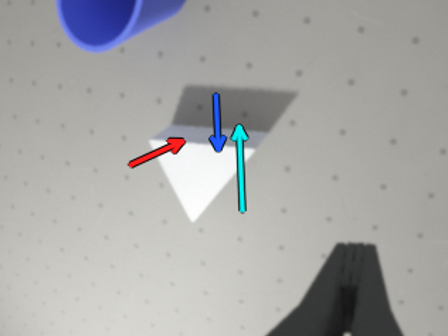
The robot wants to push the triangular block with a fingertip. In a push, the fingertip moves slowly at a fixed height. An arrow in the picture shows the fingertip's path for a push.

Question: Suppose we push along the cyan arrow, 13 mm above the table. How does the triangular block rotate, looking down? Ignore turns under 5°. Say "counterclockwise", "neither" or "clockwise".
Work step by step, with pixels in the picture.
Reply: The push goes from (242, 210) to (239, 127).
In the picture, it goes mostly up.
The center of mass is at (205, 162).
The push's line passes right of the center of mass.
Pushing up, right of the center of mass, turns it counterclockwise.
Answer: counterclockwise
